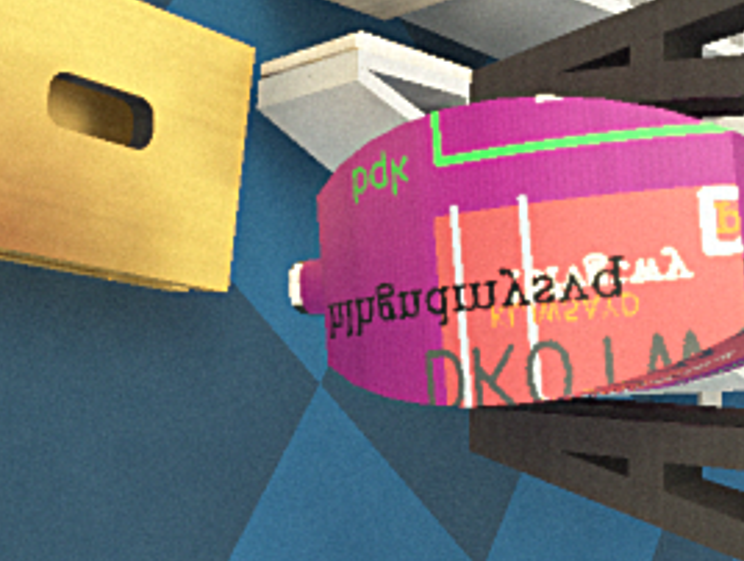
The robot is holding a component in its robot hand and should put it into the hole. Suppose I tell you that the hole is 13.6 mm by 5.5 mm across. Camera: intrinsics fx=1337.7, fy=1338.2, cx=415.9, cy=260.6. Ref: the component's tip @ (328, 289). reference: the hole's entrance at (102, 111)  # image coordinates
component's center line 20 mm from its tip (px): (509, 267)
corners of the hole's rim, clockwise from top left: (51, 66), (157, 101), (150, 154), (43, 122)
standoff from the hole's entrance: 1.90 cm
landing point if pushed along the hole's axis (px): (192, 287)
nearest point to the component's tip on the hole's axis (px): (241, 97)
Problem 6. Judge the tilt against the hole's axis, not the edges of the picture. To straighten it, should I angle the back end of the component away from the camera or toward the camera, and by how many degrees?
Toward the camera, 6 degrees
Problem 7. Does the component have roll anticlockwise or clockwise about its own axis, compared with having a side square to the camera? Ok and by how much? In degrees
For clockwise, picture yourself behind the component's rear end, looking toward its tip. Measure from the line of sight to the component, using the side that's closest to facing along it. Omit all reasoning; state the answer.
5 degrees clockwise
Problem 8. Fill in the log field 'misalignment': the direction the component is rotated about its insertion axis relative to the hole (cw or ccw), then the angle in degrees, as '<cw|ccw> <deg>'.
ccw 7
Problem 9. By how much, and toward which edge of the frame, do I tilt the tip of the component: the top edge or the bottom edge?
6° toward the top edge
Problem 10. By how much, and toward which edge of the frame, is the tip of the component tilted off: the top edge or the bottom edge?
6° toward the bottom edge
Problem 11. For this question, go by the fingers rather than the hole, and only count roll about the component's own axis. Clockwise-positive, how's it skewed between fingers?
+2°
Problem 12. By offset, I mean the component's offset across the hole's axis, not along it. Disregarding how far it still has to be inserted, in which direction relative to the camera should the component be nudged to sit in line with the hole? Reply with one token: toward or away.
toward
